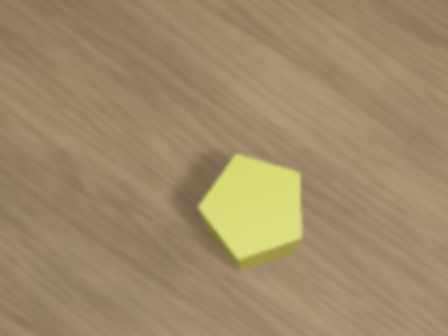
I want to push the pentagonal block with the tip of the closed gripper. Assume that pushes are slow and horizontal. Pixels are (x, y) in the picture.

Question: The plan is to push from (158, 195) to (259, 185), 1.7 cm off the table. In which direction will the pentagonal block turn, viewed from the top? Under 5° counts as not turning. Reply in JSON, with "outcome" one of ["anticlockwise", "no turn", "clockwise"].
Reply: {"outcome": "clockwise"}
